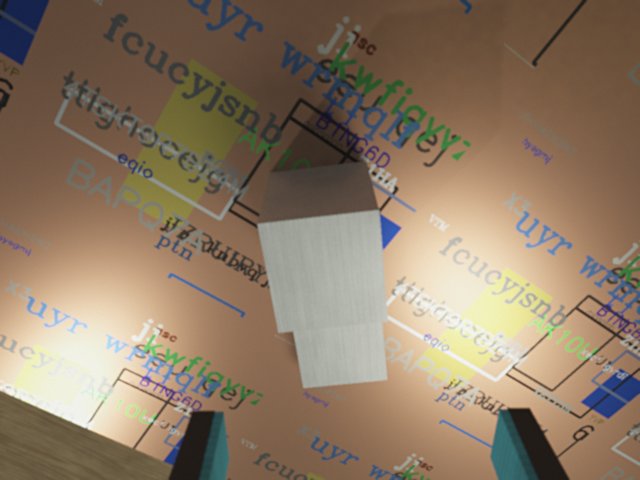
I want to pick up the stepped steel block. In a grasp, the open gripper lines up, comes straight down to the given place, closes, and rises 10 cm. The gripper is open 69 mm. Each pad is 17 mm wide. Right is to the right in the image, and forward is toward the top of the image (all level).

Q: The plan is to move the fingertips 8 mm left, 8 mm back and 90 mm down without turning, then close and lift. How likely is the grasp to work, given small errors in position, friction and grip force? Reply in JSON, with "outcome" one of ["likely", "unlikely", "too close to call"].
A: {"outcome": "likely"}

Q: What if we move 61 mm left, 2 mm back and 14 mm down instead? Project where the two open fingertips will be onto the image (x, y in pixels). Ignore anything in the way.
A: [20, 403] and [264, 401]

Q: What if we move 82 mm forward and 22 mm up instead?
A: [163, 153] and [615, 149]

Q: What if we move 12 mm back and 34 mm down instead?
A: [245, 380] and [457, 378]
